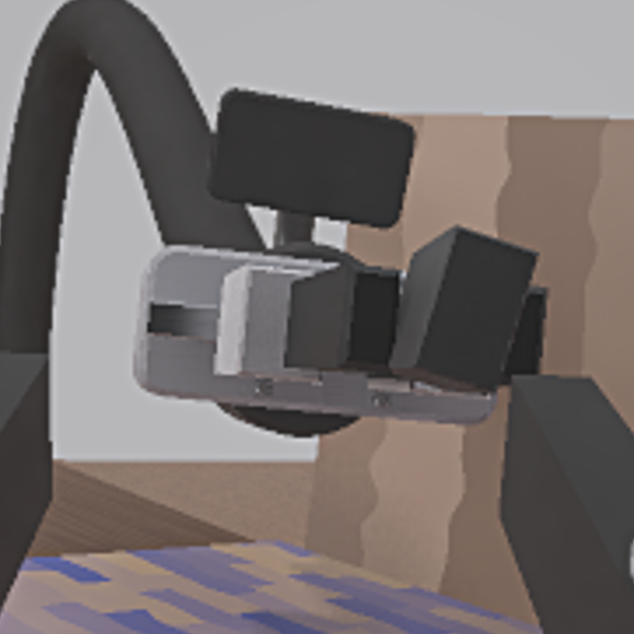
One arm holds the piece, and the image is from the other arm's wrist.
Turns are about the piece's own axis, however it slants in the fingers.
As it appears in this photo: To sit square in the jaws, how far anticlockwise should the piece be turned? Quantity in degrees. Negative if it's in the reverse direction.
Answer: 12

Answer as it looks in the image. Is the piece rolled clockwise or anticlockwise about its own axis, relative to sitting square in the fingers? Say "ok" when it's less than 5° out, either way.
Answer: Clockwise

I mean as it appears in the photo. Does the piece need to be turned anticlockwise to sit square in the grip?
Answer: Yes

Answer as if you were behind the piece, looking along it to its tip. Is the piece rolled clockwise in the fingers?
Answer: No
